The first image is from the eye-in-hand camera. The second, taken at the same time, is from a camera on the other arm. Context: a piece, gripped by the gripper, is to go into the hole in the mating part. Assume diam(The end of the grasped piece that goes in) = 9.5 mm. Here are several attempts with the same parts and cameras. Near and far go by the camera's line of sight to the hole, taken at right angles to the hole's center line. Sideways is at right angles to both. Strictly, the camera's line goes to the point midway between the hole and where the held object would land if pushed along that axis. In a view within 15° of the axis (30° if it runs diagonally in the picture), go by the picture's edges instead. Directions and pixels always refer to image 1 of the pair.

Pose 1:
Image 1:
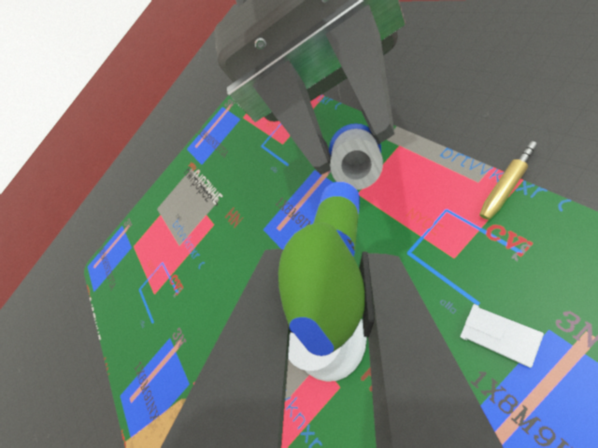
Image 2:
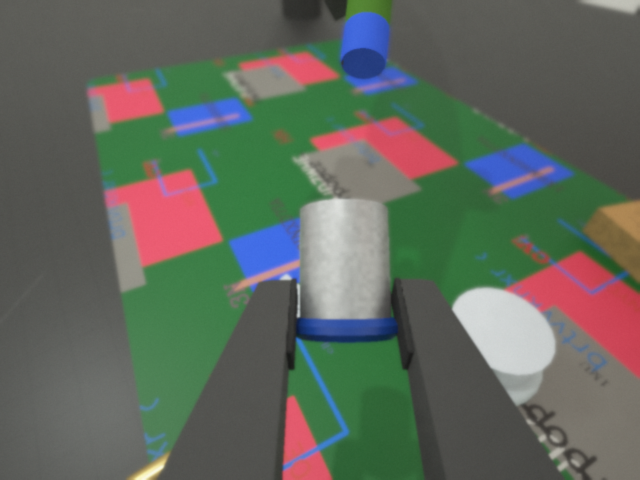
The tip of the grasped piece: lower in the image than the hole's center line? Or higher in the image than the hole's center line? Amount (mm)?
lower, 0.8 mm
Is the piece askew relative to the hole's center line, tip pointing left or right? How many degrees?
right, 4°
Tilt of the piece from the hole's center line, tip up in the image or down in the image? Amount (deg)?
up, 7°
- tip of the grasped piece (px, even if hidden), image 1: (340, 198)
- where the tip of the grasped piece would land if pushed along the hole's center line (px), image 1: (341, 167)
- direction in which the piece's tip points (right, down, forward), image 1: [0.20, -0.51, 0.84]

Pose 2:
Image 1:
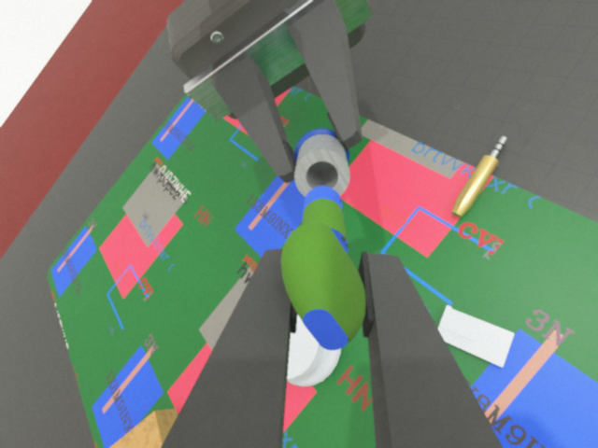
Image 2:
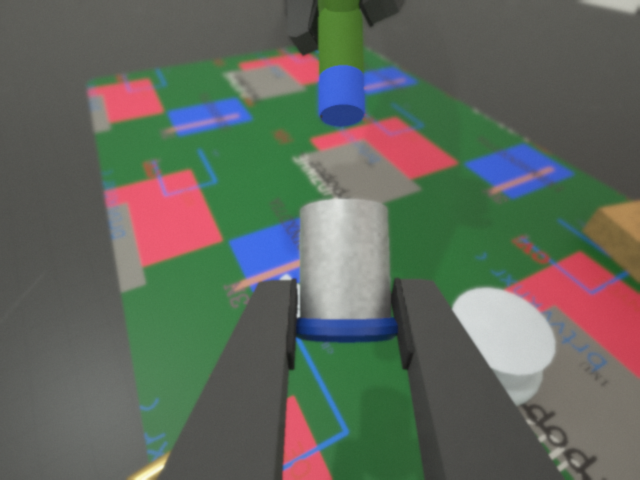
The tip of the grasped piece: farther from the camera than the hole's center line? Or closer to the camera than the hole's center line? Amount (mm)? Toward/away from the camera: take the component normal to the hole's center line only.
0.0 mm
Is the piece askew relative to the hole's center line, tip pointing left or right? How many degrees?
0°
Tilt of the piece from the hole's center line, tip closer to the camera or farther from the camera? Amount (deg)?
0°
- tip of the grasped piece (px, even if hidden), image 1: (322, 203)
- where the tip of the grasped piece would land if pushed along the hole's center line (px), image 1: (322, 176)
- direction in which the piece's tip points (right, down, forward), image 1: [0.05, -0.46, 0.89]

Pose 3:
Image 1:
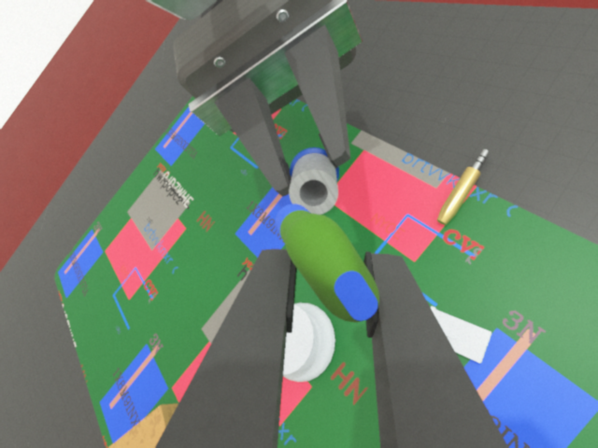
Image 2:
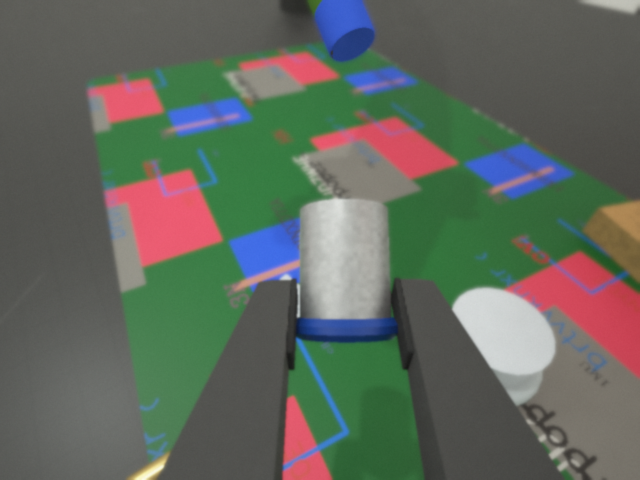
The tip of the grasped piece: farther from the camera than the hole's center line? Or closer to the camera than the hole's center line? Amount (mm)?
closer, 4.1 mm
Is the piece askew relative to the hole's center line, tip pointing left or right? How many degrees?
left, 14°
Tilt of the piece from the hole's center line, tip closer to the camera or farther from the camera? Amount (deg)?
farther, 14°
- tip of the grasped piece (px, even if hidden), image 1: (292, 221)
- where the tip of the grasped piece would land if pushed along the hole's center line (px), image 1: (299, 180)
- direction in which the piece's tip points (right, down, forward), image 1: [-0.22, -0.24, 0.95]

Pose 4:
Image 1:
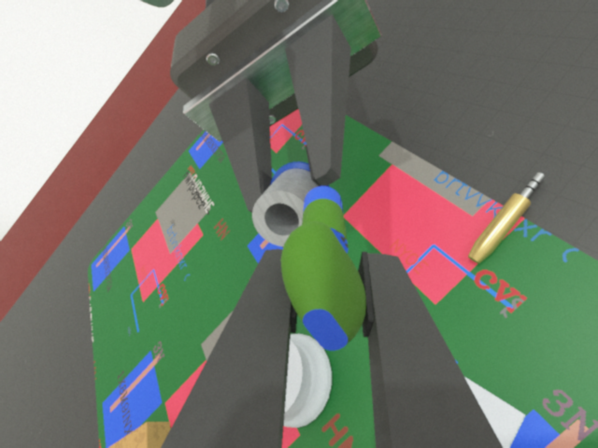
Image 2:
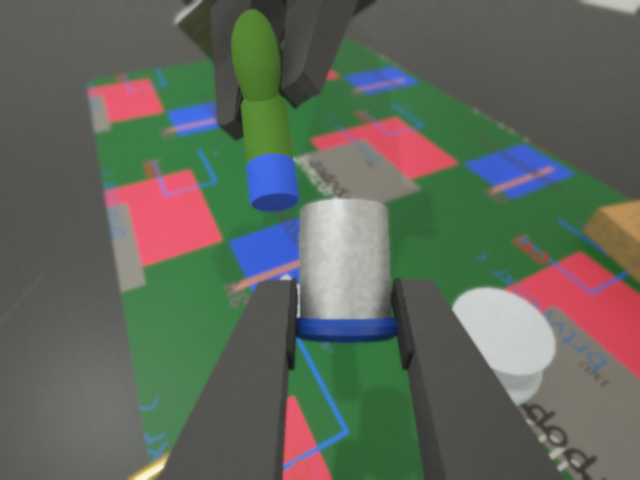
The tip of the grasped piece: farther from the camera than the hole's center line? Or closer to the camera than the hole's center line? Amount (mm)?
closer, 11.1 mm
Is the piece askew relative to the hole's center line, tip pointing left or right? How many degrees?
left, 9°
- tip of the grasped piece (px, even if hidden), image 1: (322, 203)
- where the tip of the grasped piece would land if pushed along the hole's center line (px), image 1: (323, 200)
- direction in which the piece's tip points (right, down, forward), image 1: [0.05, -0.46, 0.89]

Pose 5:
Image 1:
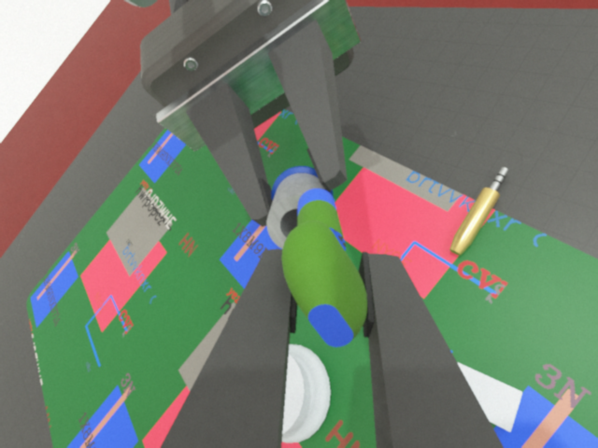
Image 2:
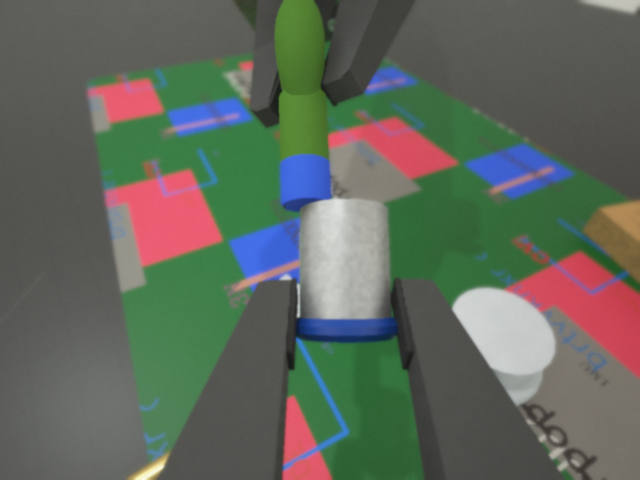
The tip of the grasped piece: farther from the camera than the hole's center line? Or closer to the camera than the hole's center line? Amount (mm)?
closer, 6.3 mm
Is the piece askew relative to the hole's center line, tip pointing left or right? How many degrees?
left, 3°
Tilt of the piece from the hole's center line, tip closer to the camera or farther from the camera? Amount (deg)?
0°
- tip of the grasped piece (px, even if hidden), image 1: (316, 205)
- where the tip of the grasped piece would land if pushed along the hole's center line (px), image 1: (316, 204)
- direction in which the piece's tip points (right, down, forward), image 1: [0.00, -0.43, 0.90]
